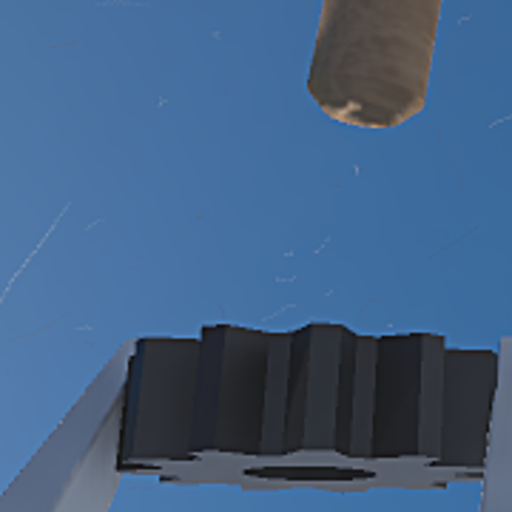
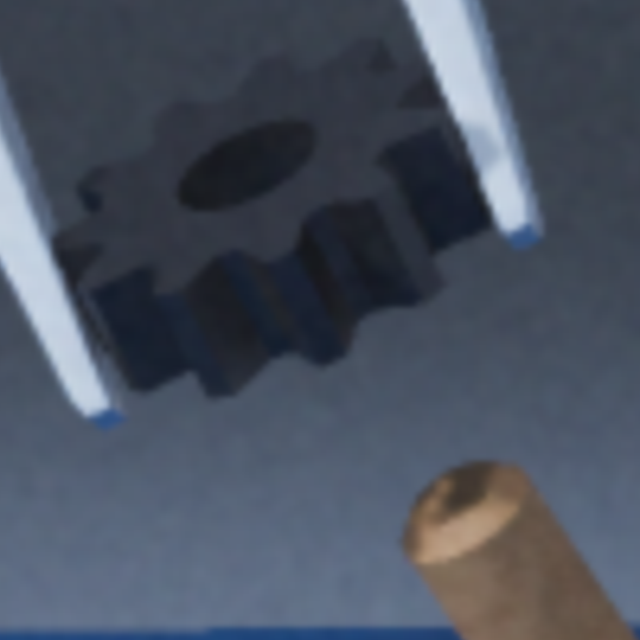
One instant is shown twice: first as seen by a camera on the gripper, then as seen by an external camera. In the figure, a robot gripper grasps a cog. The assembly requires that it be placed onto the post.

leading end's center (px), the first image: [318, 359]
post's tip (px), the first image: [362, 113]
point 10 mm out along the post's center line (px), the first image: [339, 238]
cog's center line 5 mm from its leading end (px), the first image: [313, 430]
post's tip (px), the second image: [453, 494]
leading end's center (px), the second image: [300, 268]
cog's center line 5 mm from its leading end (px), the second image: [267, 204]
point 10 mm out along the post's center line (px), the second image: [373, 377]
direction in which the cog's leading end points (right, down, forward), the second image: [0.44, 0.80, 0.41]
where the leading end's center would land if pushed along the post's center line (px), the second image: [453, 494]
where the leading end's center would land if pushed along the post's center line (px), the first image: [362, 113]

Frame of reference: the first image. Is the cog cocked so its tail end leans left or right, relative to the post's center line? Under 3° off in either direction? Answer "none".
right

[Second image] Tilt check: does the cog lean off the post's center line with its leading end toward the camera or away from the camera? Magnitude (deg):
away, 1°

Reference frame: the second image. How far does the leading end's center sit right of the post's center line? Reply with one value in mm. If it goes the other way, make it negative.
0.0

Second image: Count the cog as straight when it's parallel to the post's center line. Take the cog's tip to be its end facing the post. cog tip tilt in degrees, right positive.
-6

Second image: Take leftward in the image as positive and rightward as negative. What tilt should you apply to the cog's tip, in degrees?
-6°
